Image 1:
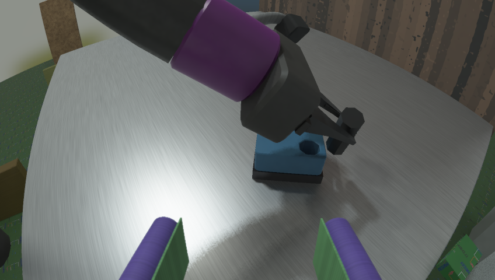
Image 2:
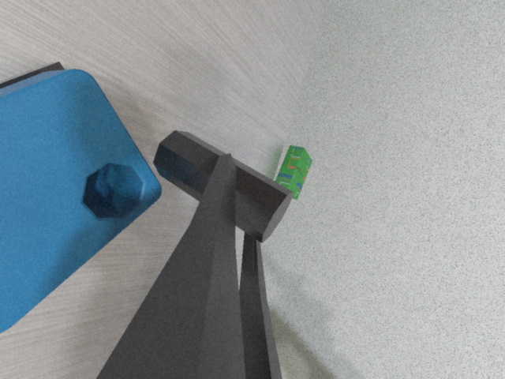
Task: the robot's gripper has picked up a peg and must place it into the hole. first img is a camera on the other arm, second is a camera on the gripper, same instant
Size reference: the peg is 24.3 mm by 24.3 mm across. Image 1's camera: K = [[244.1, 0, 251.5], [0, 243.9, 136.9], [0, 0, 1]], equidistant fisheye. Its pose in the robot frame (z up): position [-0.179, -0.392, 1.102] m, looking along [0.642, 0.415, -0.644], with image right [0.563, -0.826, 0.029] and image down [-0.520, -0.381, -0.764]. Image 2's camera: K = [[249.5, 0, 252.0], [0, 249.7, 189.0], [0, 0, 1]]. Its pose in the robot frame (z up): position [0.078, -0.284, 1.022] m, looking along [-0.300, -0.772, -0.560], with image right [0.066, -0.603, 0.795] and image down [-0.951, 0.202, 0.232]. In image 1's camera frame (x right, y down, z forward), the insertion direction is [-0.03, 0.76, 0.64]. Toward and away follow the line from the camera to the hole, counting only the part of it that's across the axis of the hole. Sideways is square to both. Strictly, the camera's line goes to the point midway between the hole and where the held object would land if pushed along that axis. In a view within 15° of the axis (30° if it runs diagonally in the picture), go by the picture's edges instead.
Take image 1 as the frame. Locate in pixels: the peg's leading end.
(336, 145)

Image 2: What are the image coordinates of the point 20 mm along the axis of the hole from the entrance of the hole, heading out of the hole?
(140, 203)

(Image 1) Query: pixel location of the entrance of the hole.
(309, 146)

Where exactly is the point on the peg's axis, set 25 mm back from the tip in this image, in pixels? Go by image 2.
(211, 176)

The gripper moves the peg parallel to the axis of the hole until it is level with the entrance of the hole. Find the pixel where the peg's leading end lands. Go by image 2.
(168, 151)

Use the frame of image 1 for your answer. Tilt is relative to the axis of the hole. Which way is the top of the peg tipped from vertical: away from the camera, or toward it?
toward

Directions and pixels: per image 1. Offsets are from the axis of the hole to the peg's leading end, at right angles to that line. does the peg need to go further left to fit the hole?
yes

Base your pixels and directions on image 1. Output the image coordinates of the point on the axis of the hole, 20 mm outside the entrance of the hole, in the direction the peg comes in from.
(312, 134)

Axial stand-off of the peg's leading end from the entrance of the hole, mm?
4.8 mm

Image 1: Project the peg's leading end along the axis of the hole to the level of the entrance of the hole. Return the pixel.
(335, 148)

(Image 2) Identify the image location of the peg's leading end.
(173, 153)

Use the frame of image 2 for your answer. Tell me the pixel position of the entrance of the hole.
(116, 192)

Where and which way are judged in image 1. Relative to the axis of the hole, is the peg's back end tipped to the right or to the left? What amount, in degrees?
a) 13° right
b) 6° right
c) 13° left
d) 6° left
b

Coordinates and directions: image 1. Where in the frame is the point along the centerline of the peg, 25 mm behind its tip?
(342, 135)

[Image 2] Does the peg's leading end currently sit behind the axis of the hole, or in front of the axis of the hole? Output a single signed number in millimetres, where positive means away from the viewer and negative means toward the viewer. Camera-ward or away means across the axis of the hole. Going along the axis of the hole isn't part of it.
+17.9

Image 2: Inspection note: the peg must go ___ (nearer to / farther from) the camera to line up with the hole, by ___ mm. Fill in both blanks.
Nearer to, 17.9 mm
